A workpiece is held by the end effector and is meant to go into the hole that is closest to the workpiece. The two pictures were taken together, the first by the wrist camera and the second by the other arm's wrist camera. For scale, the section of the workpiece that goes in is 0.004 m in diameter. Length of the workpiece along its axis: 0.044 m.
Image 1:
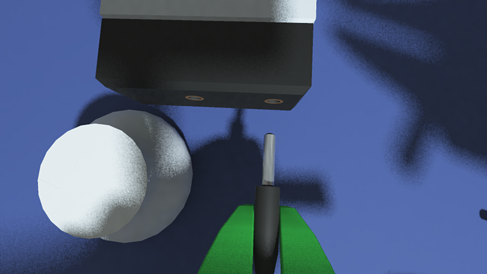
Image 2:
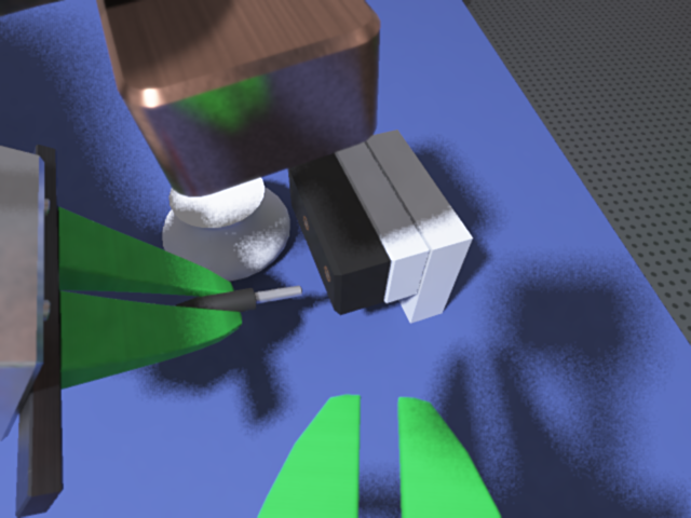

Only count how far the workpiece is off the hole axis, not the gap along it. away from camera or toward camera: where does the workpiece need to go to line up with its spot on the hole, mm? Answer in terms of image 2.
toward camera, 5.7 mm
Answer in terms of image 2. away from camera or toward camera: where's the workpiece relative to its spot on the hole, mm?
away from camera, 5.7 mm
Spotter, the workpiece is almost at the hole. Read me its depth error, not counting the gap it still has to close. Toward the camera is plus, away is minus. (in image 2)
-5.7 mm
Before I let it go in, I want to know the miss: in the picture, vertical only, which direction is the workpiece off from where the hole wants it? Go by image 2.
Down
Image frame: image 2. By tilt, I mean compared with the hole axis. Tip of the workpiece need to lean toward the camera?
Yes
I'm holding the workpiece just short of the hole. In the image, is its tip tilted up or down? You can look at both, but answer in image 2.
Down
